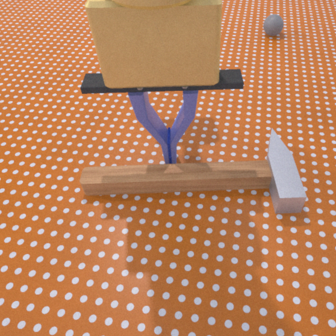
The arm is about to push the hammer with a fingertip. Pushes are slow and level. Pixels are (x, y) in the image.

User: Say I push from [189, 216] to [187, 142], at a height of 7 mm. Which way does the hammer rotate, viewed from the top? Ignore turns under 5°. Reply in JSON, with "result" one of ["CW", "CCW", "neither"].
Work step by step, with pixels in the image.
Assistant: In the image, it goes mostly up.
The center of mass is at [269, 174].
The push's line passes left of the center of mass.
Pushing up, left of the center of mass, turns it clockwise.
Answer: {"result": "CW"}
